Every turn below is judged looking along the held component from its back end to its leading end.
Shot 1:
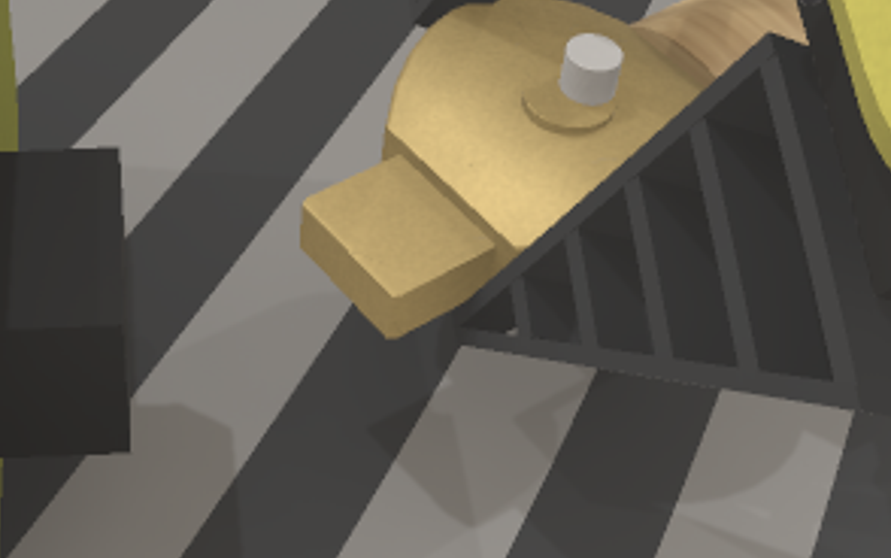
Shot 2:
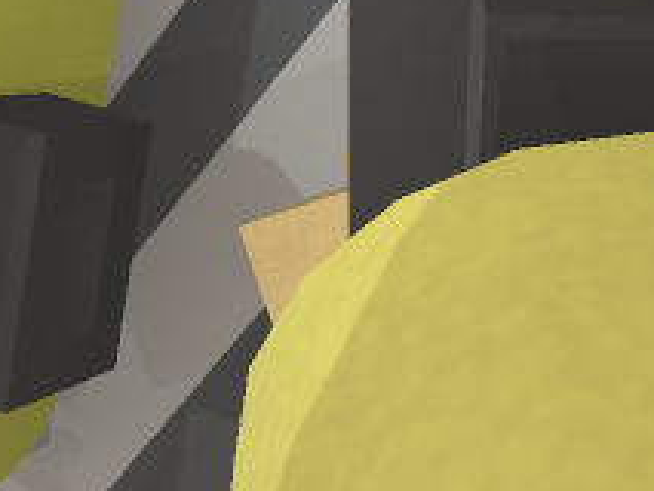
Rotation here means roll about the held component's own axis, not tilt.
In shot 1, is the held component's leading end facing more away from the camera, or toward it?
Toward
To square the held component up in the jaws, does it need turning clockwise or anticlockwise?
Anticlockwise
